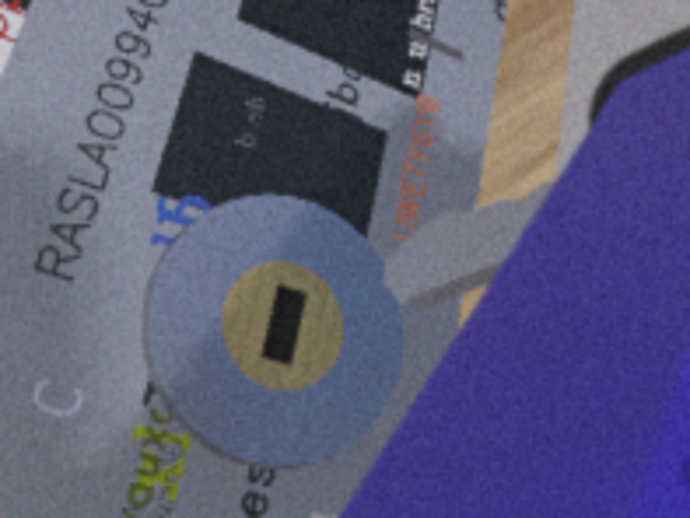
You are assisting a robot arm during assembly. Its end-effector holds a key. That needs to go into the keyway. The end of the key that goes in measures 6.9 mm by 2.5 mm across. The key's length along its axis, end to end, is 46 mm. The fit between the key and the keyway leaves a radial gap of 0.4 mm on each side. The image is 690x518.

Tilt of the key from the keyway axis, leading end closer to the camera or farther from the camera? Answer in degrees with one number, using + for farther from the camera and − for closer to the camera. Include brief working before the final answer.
If it were straight, the key would be seen about 35° from end-on
It's seen about 40° from end-on
Its rear end leans 40 - 35 = 5° farther from the camera, so its leading end points closer to the camera
=> -5

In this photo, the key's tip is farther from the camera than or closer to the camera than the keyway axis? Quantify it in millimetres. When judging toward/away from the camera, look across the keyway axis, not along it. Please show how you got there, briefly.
Leading end at (395, 275), keyway at (284, 324)
Gap along the axis ≈ 19.6 mm
Pushed straight in, it lands at (291, 333)
Its miss has a component of 2.1 px farther from the camera
Scale that way ≈ 9.35 px/mm
Offset = 2.1 / 9.35 = 0.2 mm
=> Farther, 0.2 mm

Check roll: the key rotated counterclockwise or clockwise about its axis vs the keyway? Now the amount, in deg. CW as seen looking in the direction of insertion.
Counterclockwise, 4 degrees
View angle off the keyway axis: 30 degrees
